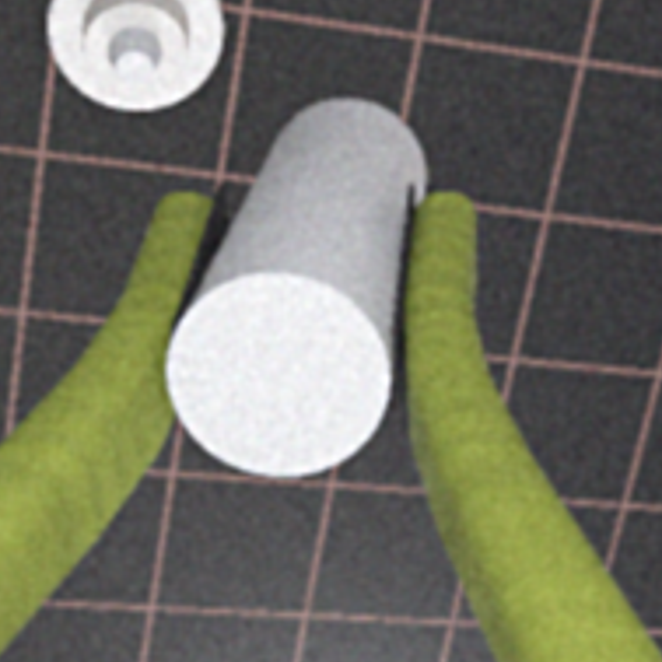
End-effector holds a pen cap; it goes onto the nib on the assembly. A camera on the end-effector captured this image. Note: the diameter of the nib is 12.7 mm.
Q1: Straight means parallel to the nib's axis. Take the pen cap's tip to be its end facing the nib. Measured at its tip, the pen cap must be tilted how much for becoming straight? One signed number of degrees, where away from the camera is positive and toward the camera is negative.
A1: -4.7°
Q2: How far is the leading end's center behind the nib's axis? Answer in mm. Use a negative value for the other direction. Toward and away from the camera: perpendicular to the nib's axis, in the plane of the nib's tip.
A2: 14.9
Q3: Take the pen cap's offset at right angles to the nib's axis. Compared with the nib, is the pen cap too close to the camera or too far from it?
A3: Too far
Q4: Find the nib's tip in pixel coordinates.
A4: [134, 69]
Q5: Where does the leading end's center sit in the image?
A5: [347, 173]
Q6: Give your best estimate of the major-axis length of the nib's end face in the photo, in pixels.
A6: 36 px
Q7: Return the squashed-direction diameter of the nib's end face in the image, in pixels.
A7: 33 px
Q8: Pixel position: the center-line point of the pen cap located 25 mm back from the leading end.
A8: [322, 249]
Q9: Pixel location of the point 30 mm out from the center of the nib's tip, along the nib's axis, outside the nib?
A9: [129, 164]
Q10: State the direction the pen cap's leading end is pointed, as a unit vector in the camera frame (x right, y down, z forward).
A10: [0.00, -0.31, 0.95]
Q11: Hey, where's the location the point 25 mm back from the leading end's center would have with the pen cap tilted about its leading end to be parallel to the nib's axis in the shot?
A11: [375, 261]
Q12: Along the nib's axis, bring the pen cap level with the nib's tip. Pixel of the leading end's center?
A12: [345, 166]
